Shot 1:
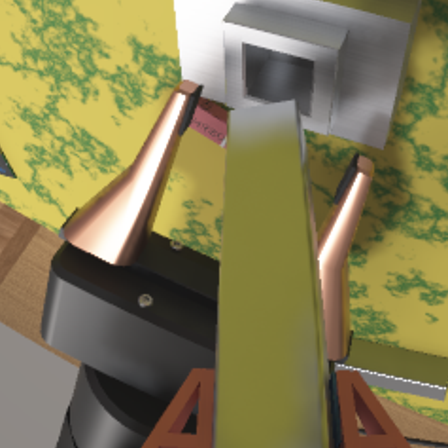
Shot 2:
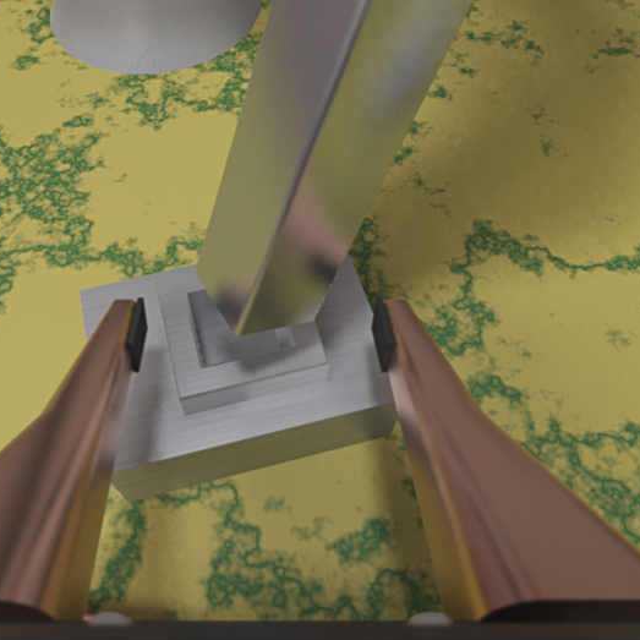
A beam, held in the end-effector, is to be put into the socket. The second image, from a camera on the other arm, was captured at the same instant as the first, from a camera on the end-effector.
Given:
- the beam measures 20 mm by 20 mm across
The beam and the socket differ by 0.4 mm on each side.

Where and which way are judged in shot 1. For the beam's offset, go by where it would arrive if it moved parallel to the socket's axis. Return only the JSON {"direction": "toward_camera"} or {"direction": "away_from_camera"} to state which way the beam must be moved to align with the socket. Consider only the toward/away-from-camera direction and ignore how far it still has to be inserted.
{"direction": "toward_camera"}

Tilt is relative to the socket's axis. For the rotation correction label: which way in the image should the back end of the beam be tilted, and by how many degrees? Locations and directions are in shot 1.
Left, 17°

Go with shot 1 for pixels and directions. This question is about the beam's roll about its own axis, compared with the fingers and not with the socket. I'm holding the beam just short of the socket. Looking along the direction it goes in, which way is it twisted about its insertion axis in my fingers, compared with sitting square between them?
Counterclockwise

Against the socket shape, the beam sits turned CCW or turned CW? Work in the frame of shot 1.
CCW

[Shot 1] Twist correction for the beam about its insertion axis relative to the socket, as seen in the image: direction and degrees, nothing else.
clockwise 13°

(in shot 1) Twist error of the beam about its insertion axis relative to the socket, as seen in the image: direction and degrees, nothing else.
counterclockwise 13°

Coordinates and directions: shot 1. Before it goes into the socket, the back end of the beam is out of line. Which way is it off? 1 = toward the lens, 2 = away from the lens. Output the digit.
1

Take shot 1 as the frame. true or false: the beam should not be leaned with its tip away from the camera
true

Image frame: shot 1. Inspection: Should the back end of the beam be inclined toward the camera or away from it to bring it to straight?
The back end should be inclined 18° away from the camera.

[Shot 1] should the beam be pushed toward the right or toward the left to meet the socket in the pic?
toward the left

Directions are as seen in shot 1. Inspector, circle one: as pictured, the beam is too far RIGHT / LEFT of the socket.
Right

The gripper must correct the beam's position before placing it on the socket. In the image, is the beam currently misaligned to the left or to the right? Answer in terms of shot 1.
To the right
